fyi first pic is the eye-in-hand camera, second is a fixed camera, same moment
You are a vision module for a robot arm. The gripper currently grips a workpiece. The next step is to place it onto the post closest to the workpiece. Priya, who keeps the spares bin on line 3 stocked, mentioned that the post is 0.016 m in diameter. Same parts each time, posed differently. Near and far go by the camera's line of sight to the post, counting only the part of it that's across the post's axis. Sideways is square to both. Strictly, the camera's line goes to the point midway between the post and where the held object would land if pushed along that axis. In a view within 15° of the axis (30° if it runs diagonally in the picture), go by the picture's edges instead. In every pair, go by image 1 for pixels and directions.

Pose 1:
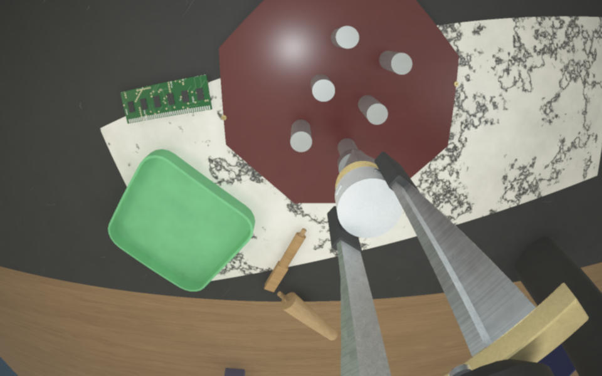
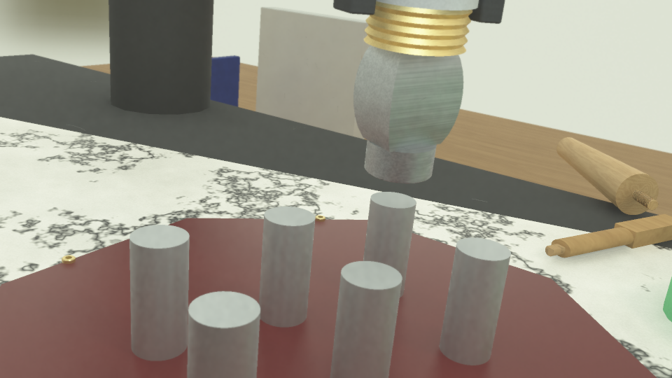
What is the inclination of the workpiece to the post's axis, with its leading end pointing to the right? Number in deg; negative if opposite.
0

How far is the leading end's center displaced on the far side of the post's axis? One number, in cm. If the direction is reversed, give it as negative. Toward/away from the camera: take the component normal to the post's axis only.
-0.47

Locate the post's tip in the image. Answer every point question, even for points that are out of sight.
x=353, y=162

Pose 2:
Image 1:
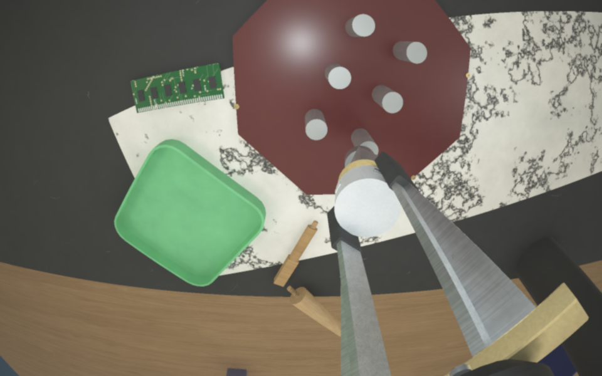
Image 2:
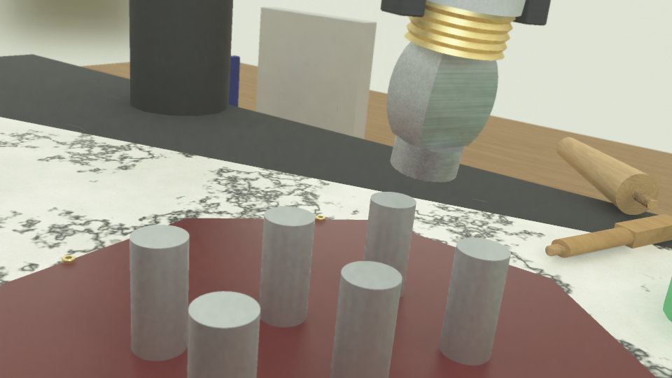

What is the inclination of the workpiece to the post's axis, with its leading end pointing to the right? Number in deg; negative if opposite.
5

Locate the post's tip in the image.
x=368, y=151

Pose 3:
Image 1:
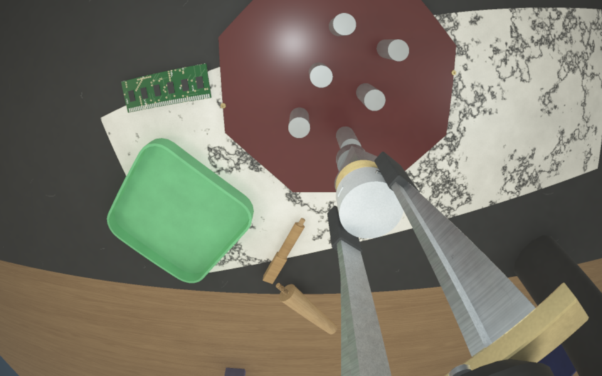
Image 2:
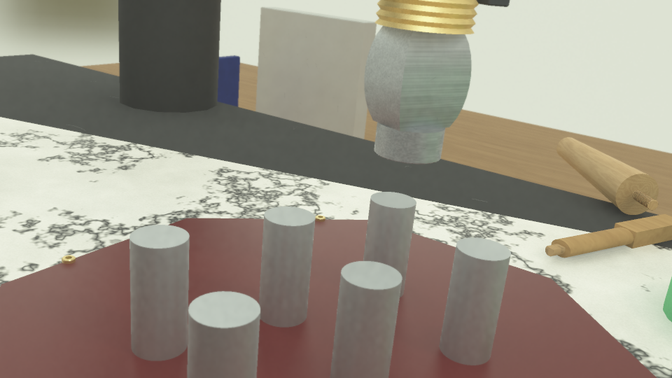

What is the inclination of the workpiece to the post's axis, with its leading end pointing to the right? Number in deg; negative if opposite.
0

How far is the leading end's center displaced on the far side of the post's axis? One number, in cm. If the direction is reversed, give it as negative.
0.06

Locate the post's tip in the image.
x=351, y=148

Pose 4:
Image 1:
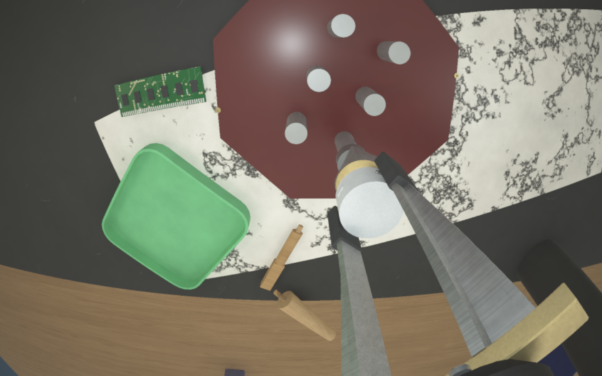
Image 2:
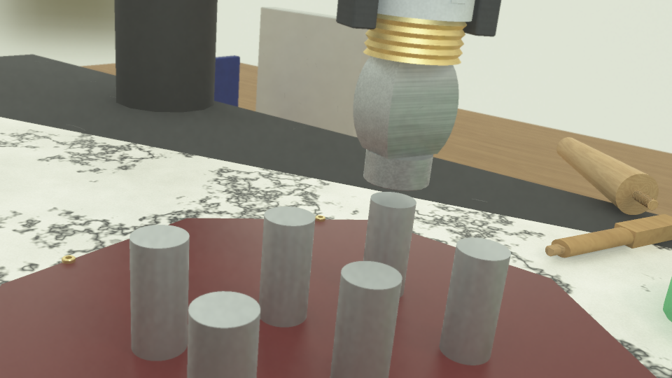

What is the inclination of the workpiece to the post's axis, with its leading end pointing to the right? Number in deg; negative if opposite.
0

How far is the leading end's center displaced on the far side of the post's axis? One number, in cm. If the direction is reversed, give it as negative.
0.00

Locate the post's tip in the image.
x=350, y=155
